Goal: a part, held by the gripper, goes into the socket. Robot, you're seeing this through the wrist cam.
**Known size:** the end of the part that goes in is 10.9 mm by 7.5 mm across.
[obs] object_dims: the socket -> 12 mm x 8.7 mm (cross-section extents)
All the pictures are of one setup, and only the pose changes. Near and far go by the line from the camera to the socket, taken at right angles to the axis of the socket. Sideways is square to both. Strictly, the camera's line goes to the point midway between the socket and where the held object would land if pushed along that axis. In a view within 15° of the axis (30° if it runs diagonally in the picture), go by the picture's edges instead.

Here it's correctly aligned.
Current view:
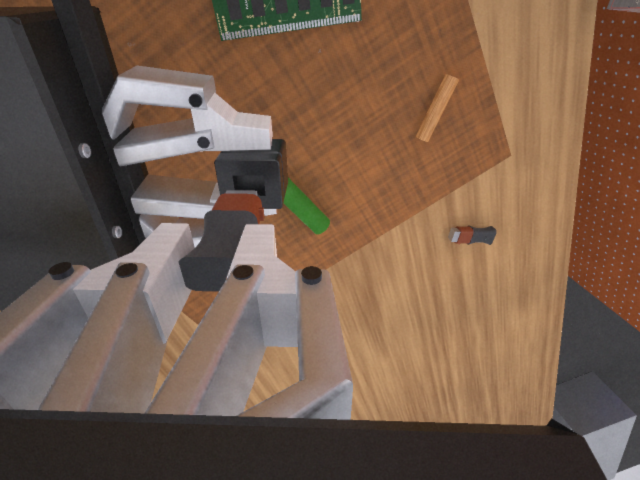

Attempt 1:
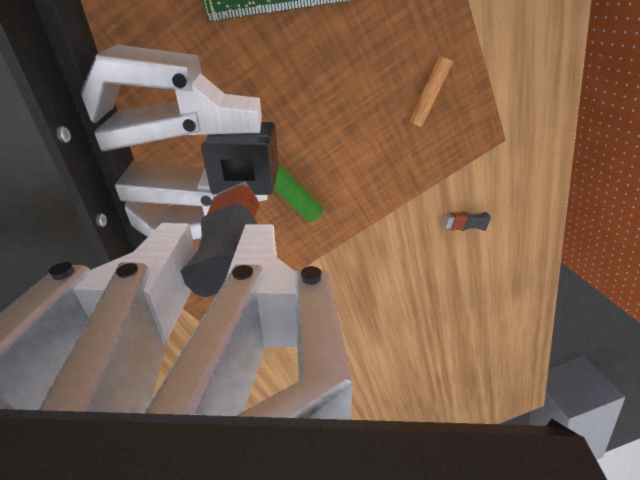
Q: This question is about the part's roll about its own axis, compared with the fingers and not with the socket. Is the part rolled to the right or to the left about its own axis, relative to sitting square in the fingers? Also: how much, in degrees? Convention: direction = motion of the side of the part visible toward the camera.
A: left, 24°

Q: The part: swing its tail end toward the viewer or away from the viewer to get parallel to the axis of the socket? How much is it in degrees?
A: toward, 1°

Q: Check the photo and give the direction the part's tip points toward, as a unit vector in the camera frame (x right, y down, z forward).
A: [-0.01, -0.63, 0.78]

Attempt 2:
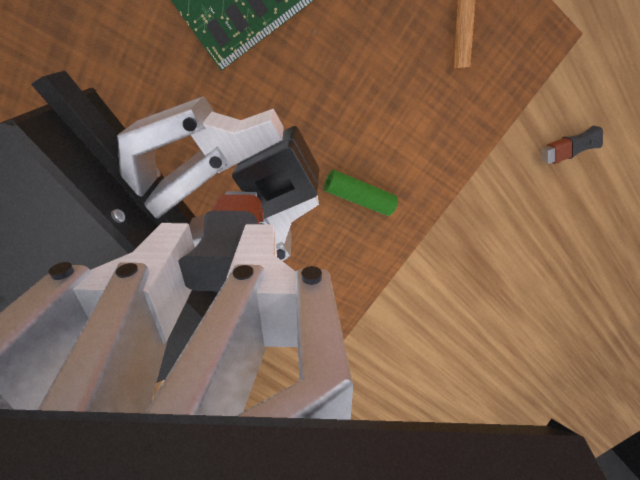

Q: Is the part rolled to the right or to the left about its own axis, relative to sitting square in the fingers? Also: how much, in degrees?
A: 0°

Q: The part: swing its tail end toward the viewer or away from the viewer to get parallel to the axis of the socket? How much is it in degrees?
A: away, 1°

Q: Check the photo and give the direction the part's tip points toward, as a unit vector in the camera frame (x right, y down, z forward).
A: [0.03, -0.56, 0.83]

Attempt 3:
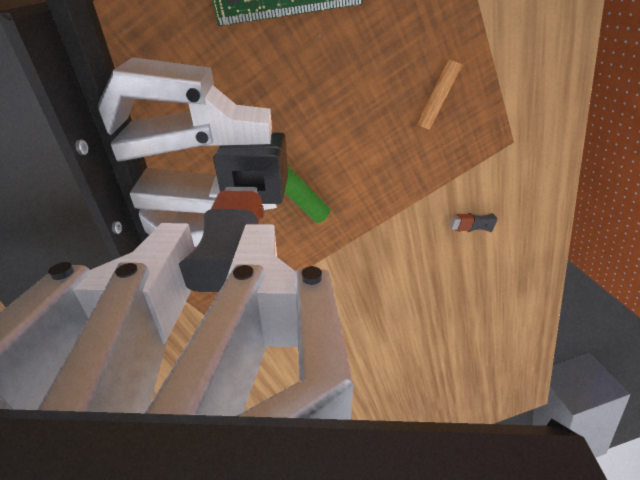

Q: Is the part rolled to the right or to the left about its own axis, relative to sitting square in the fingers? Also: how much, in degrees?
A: 0°

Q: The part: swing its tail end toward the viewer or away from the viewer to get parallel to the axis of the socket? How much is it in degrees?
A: 0°

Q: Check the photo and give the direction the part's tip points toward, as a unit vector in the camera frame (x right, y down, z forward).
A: [0.04, -0.62, 0.79]

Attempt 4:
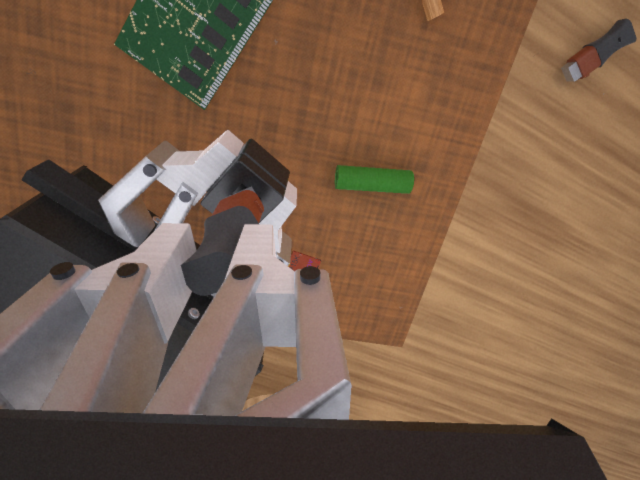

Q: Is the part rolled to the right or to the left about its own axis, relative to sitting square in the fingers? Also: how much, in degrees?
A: left, 24°

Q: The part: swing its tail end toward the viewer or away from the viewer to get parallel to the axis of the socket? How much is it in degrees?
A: 0°

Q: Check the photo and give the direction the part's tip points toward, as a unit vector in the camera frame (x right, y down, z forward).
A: [0.04, -0.57, 0.82]

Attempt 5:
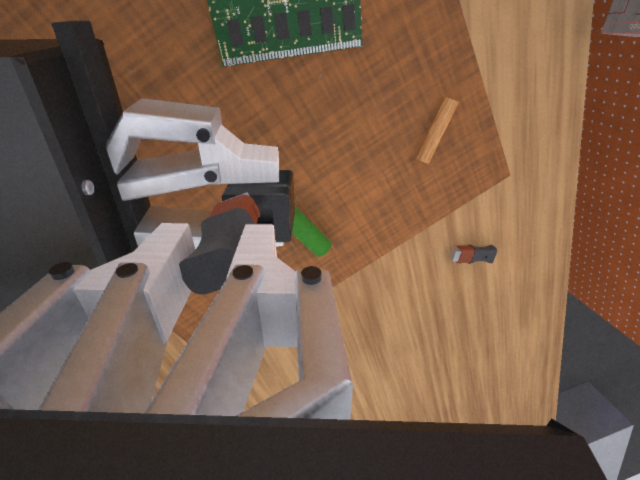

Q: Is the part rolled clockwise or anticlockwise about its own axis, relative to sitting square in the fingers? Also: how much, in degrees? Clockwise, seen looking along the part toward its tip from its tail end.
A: anticlockwise, 20°

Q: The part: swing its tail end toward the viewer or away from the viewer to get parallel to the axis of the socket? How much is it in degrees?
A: away, 3°

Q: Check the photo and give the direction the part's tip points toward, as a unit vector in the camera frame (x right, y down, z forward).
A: [-0.02, -0.51, 0.86]

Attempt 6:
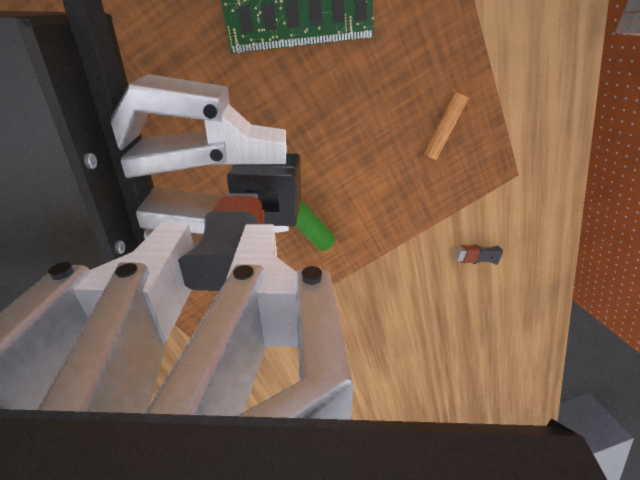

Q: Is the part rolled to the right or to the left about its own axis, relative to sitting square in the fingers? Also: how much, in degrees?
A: 0°

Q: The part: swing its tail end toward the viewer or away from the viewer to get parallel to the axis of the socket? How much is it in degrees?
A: 0°

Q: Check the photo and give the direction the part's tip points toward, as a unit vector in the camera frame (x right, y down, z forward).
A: [0.03, -0.54, 0.84]

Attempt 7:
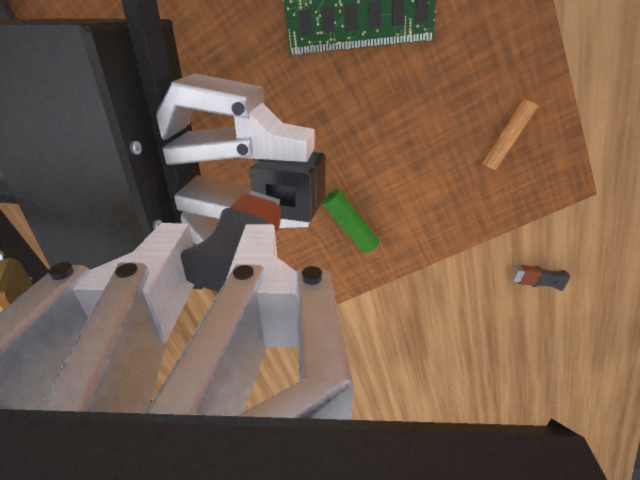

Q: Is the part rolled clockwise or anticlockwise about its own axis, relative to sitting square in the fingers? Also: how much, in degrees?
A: clockwise, 12°

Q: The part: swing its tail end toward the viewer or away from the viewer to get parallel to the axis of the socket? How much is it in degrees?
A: away, 1°

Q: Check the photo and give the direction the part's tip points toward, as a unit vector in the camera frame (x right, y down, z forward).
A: [0.23, -0.53, 0.82]
